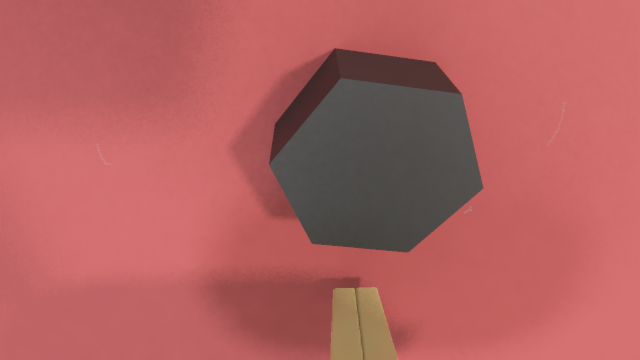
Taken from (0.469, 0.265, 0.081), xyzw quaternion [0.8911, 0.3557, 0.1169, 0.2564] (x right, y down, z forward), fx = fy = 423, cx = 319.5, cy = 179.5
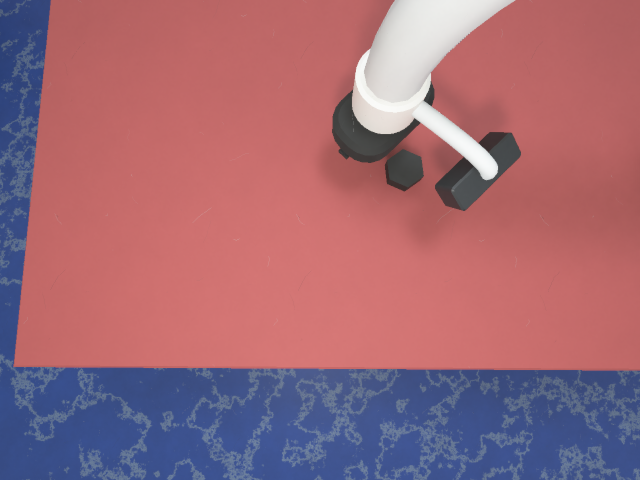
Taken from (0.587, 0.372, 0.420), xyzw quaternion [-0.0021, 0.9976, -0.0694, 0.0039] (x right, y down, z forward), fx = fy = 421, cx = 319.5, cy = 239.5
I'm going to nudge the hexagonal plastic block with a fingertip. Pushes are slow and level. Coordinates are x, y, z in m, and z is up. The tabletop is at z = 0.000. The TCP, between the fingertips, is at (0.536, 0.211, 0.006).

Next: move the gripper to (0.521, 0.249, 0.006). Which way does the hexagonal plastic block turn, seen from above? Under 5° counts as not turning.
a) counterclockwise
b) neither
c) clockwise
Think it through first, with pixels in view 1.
The push goes from (354, 301) to (436, 176).
In view 1, it goes mostly up.
The center of mass is at (372, 154). Projected to the push's height, it's at (371, 147).
The push's line passes right of the center of mass.
Pushing up, right of the center of mass, turns it counterclockwise.
Answer: a

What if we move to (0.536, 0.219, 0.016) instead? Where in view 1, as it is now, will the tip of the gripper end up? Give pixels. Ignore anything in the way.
(385, 316)
